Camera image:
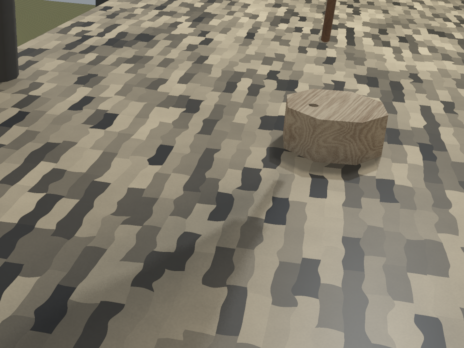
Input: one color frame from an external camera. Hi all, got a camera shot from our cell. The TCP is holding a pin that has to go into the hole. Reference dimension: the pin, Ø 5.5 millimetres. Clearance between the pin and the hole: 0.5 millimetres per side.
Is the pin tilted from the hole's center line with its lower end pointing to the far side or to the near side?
far side
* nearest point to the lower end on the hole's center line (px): [321, 41]
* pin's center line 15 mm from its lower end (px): [328, 18]
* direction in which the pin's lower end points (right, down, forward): [-0.07, 0.80, 0.59]
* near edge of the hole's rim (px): [313, 106]
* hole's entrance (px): [313, 105]
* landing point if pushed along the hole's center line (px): [317, 104]
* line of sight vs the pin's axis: 65.8°
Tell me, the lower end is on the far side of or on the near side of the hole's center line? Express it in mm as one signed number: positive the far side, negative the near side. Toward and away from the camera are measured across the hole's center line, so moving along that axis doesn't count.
2.3
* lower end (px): [325, 41]
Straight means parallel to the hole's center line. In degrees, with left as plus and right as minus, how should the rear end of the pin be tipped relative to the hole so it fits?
+2.4°
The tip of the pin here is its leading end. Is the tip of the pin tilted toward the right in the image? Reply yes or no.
no
